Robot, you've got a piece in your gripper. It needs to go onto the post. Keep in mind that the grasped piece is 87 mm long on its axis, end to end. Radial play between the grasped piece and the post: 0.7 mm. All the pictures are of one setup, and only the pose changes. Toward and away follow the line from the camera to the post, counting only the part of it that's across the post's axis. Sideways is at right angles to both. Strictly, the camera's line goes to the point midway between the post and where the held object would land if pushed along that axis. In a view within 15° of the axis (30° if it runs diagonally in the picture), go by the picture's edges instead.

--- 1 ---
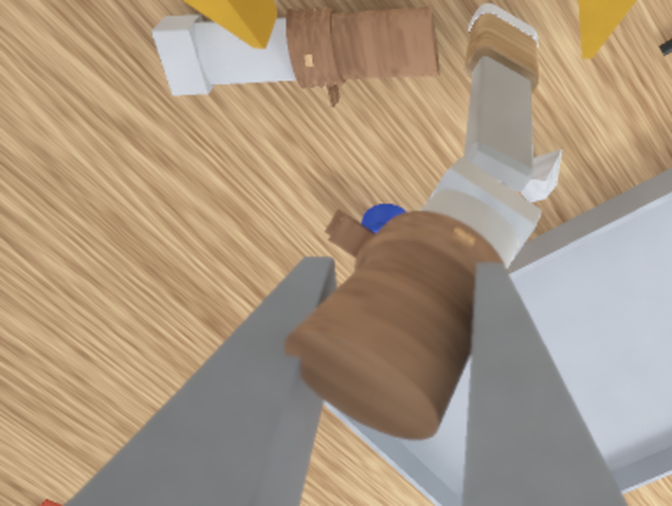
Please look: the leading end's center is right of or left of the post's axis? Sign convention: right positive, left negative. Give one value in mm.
-2

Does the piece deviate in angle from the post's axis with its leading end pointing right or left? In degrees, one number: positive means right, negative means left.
10

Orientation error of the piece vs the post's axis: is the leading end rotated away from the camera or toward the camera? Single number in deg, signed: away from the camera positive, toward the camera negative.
16

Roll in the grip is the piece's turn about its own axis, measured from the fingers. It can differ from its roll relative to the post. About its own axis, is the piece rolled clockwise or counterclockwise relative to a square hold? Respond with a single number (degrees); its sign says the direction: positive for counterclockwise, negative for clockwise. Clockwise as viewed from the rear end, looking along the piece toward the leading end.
-30

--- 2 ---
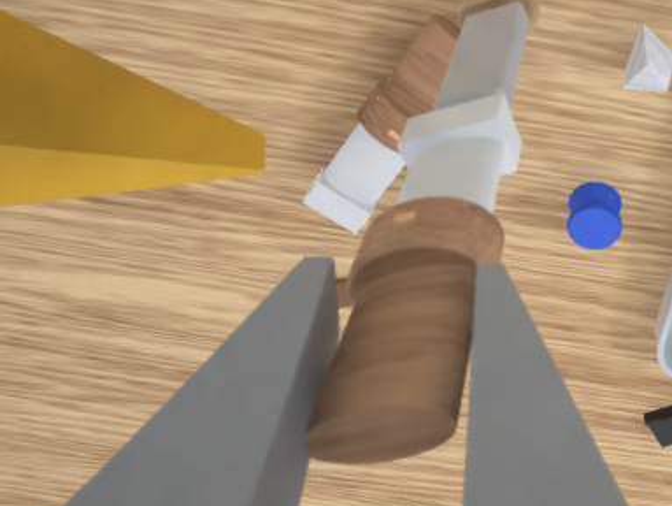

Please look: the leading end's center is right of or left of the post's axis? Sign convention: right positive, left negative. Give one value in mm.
0

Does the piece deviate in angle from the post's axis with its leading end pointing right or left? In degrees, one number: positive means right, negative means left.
0

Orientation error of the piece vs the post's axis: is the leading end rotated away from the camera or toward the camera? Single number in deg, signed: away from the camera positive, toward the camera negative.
0

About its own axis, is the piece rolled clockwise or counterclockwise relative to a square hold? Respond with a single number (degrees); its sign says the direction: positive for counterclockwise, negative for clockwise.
22

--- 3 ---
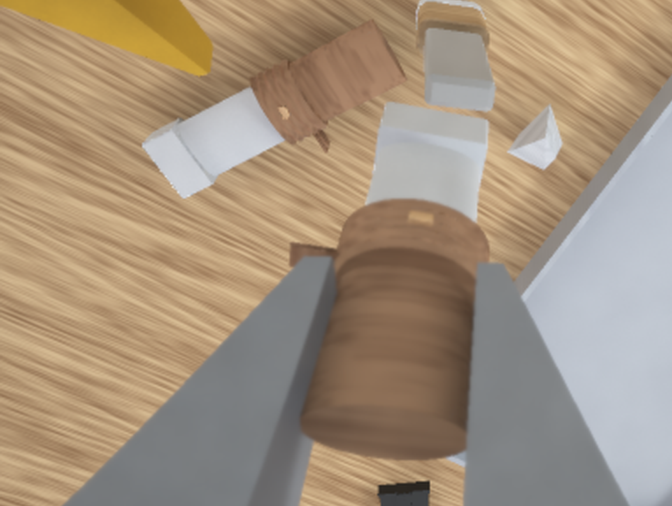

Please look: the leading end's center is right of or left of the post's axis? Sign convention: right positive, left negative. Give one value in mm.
-7

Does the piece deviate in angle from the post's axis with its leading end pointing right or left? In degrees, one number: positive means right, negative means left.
6

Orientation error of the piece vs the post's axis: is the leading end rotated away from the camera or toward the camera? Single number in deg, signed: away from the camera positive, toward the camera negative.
-8

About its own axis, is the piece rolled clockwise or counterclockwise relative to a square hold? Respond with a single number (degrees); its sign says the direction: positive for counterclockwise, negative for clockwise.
-8

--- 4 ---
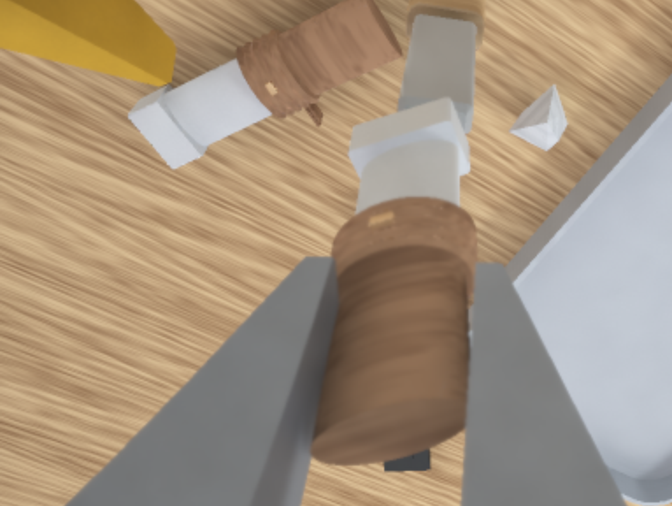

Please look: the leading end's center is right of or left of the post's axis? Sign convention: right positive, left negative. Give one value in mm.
-5

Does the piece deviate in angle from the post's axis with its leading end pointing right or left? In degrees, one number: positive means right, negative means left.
-2

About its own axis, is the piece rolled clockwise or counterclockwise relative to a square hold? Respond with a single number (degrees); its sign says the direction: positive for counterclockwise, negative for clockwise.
20

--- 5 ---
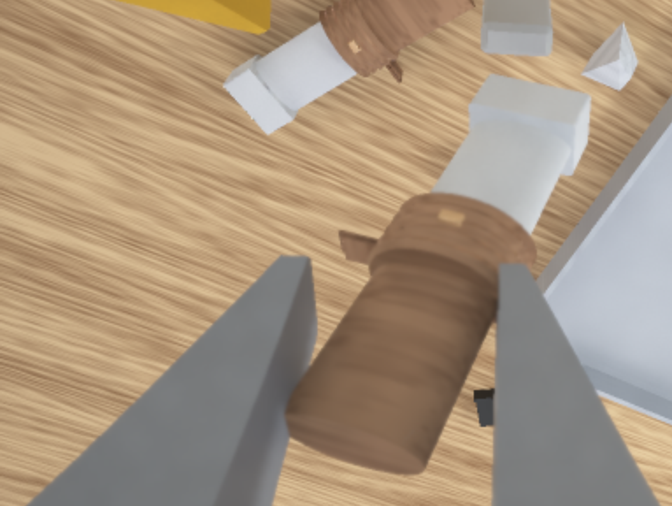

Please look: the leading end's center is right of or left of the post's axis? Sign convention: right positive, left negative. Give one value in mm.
4

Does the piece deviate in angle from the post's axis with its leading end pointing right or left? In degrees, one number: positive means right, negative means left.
20

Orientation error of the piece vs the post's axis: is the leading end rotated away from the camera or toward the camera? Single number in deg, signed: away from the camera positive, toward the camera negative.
-9

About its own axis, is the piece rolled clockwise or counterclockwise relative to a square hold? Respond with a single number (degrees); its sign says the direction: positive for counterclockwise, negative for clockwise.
3

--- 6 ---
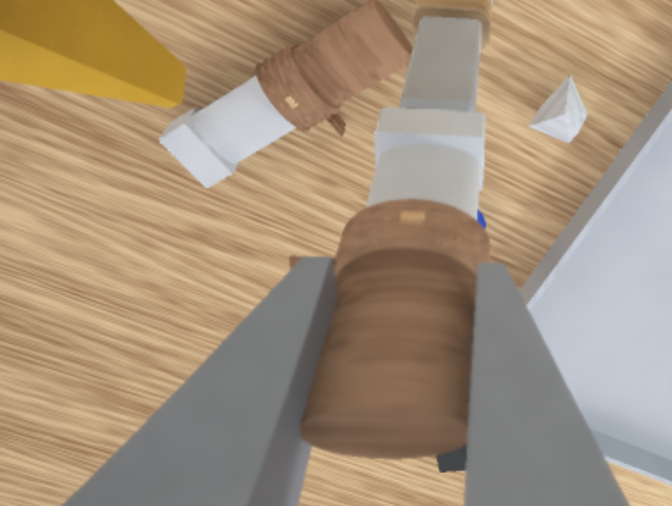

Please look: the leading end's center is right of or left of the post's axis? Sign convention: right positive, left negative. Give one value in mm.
0

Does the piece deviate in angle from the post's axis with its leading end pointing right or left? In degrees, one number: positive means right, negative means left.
0

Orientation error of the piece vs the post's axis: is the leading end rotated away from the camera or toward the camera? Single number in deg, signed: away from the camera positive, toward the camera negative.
0

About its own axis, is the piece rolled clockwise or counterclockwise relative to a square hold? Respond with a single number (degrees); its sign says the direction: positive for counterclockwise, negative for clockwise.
0

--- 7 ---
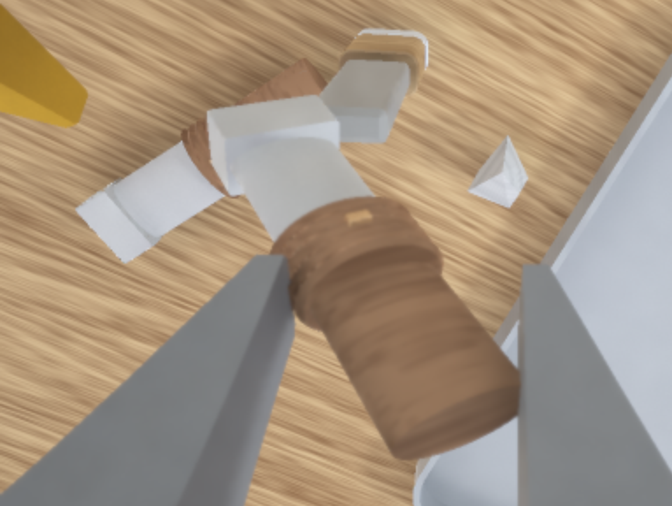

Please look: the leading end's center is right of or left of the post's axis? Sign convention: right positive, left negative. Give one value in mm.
-15

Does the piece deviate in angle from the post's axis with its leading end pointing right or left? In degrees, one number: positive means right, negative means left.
-29

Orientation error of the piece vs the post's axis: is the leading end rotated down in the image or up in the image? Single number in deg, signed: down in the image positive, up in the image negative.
-17

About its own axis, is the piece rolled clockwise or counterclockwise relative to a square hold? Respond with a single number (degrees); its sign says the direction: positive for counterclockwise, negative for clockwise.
-5

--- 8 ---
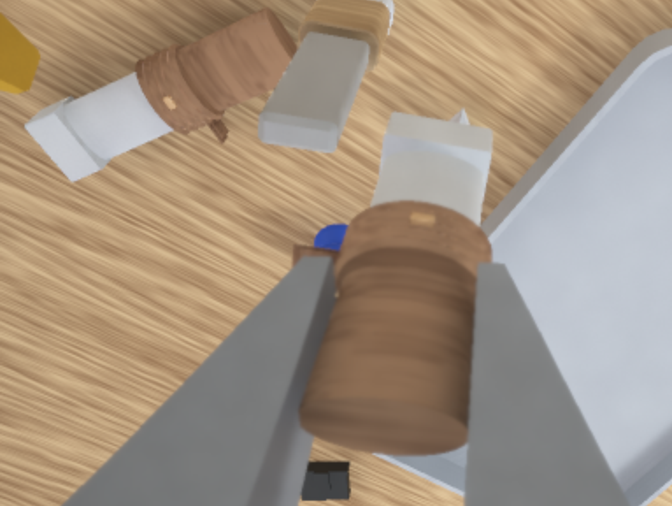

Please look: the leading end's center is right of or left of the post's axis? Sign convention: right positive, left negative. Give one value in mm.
30

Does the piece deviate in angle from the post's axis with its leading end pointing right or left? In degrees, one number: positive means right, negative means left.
1

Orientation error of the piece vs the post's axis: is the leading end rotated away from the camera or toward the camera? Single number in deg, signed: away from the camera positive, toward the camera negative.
0

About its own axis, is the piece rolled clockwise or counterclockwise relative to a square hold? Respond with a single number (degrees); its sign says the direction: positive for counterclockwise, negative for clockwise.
-8
